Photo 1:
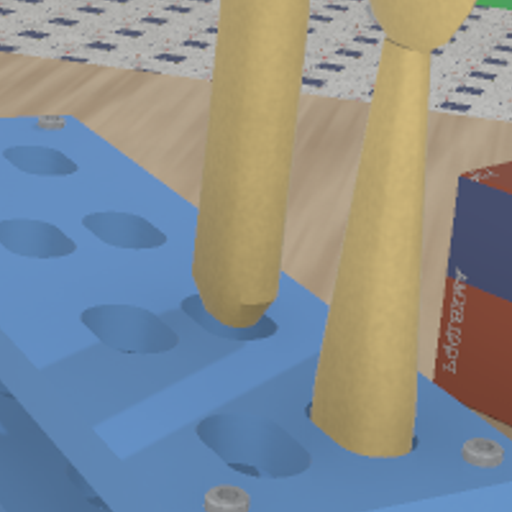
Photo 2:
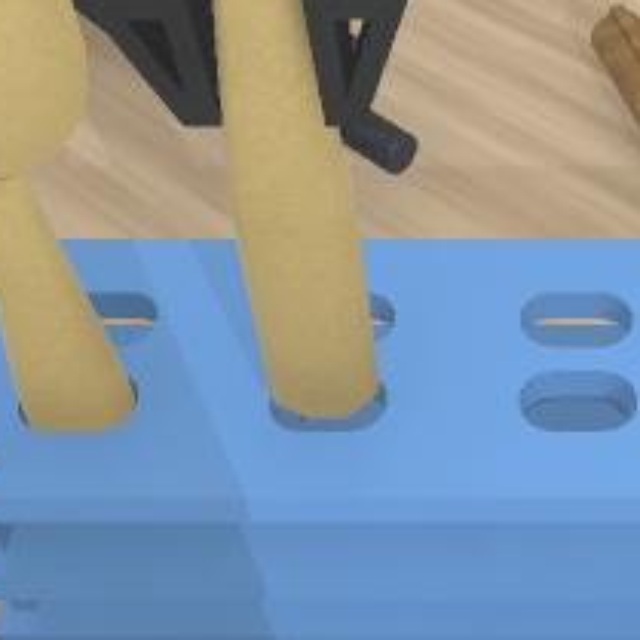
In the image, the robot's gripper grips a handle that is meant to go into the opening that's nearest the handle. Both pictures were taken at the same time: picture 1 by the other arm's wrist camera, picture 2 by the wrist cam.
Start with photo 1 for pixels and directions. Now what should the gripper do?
It's lined up and straight, so guide it straight in.

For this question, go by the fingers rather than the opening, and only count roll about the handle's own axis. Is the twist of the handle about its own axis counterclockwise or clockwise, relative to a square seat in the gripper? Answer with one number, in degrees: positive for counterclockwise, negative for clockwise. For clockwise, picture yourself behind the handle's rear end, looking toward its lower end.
0
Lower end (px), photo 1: (230, 314)
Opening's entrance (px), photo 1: (228, 315)
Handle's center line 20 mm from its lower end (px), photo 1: (248, 156)
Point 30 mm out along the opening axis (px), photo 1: (254, 77)
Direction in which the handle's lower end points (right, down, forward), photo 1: [-0.12, 0.98, 0.14]
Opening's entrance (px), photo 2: (328, 400)
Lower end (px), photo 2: (327, 402)
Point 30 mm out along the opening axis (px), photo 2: (300, 244)
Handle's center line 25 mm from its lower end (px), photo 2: (305, 274)
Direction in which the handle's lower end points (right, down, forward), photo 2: [0.00, 0.72, 0.70]
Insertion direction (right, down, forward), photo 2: [0.00, 0.72, 0.70]
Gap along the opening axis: 0 mm
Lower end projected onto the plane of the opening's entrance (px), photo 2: (327, 402)
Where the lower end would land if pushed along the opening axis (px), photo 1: (230, 315)
